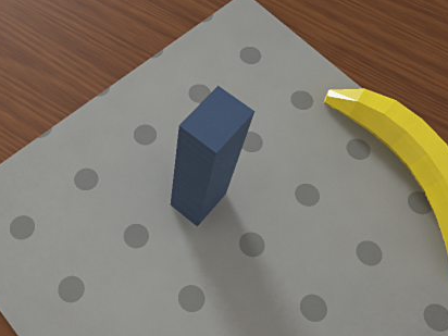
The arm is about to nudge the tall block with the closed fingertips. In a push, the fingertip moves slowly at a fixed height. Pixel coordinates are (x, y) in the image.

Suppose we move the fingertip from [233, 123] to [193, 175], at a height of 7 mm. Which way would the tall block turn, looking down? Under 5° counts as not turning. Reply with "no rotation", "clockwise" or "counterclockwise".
counterclockwise
